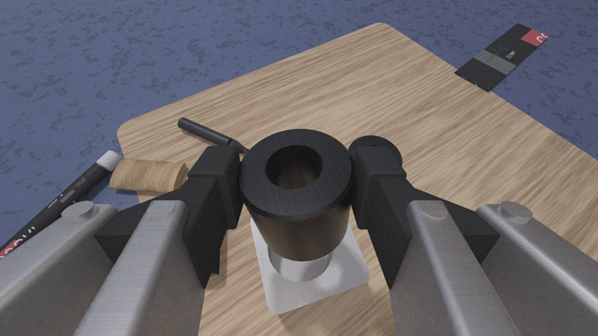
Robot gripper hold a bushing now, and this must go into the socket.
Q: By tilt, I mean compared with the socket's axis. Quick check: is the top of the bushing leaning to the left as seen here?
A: Yes.
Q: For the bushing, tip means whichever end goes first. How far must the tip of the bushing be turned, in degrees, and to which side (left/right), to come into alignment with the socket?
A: 7 degrees, left
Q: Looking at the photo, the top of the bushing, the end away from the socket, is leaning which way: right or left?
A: left
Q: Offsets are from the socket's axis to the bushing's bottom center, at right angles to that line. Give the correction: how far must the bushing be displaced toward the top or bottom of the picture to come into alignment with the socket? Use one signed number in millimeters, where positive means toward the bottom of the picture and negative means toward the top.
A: +3 mm
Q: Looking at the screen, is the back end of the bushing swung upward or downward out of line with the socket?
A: upward
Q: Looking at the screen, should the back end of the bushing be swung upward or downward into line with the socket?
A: downward
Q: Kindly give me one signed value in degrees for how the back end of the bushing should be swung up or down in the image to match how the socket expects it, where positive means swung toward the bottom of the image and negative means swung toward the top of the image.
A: +10°
